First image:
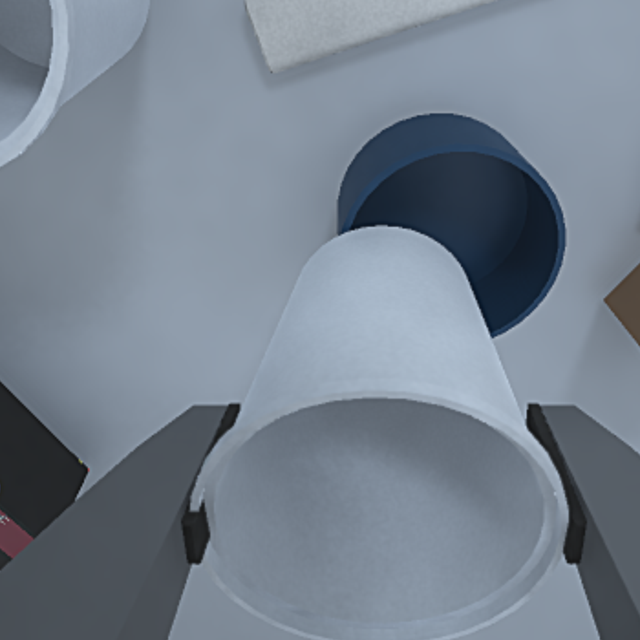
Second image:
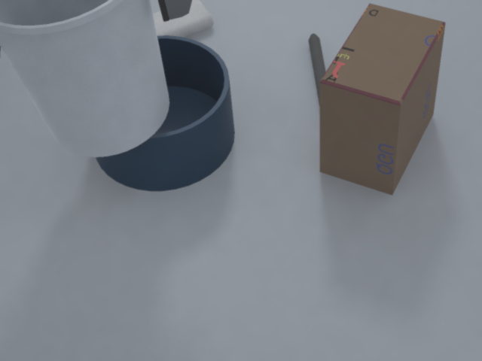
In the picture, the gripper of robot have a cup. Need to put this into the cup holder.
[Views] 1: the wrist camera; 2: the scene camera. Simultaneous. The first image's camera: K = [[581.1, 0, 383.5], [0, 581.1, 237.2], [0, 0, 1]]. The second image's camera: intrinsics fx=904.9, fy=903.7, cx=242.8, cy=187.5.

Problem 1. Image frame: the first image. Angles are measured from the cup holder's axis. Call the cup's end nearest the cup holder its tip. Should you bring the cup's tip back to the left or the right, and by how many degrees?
The left, 5°
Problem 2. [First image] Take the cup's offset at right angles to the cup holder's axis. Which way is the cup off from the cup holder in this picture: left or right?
left
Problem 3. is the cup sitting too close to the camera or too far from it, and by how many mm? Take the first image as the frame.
too far from the camera, 6.5 mm
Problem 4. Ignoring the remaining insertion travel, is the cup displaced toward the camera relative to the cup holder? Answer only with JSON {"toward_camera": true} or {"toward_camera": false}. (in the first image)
{"toward_camera": false}
